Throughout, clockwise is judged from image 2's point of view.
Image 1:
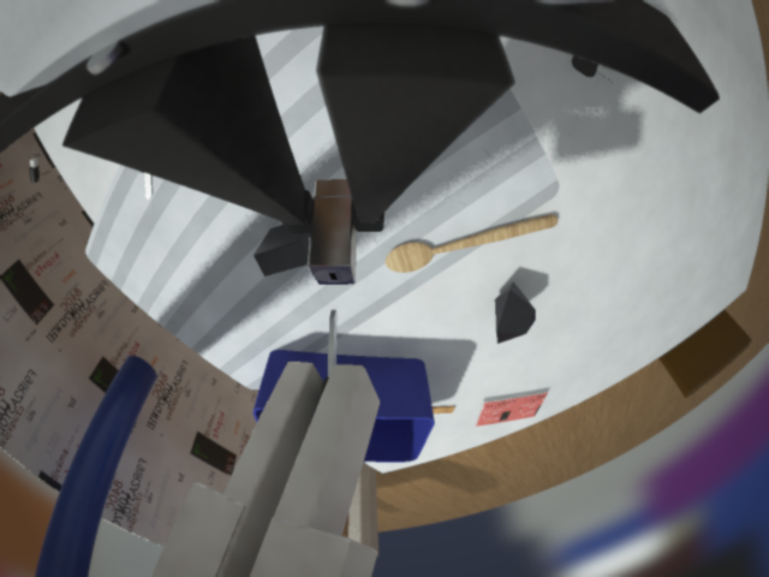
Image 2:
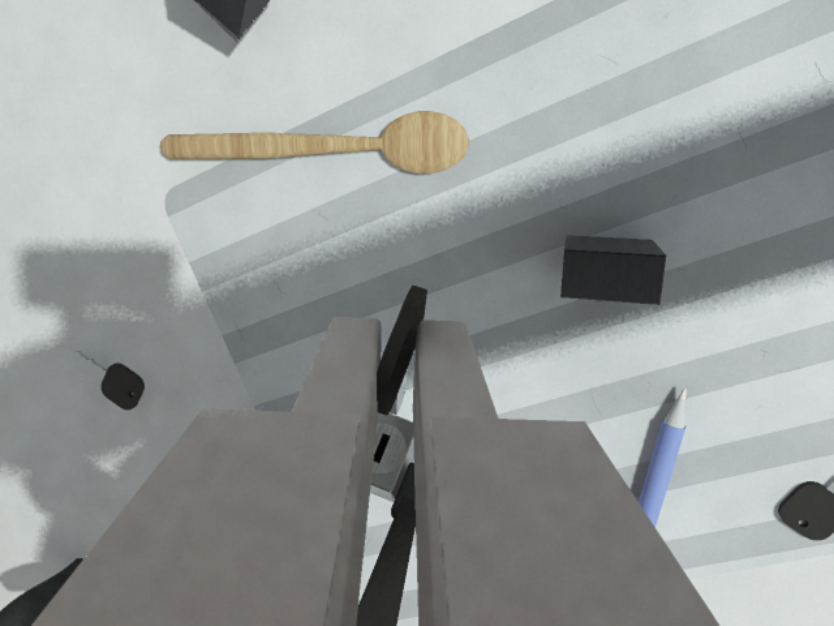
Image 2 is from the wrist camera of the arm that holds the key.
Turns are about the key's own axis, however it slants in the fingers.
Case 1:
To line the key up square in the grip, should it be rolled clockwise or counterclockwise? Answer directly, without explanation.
counterclockwise

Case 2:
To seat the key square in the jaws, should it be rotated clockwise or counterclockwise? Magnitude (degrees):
counterclockwise, 18°
